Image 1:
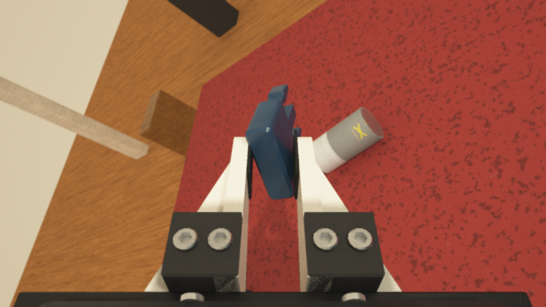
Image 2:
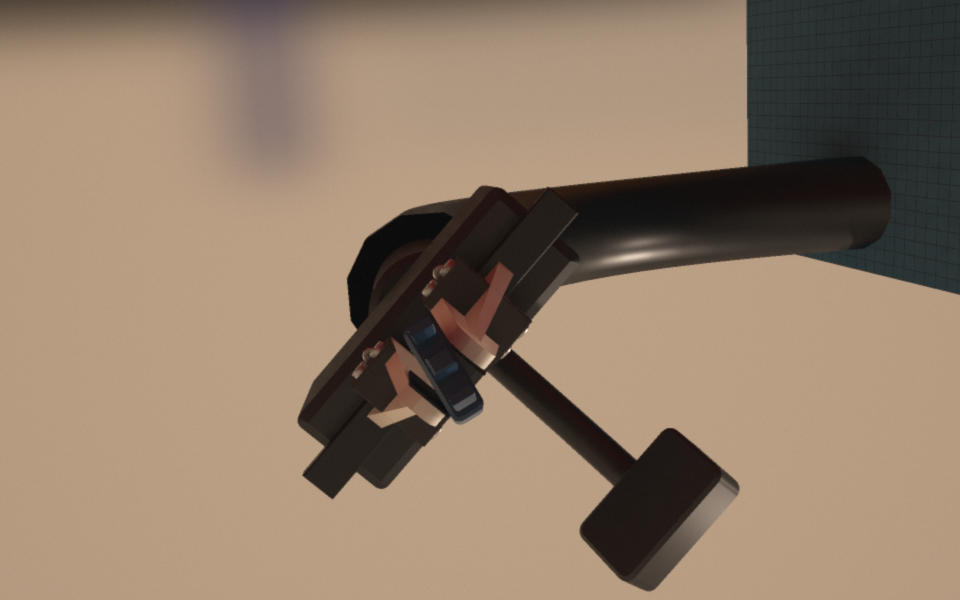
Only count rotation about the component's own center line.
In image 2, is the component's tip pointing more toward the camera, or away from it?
Toward

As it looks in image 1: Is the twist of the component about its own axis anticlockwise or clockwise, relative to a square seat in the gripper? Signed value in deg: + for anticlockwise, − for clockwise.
17
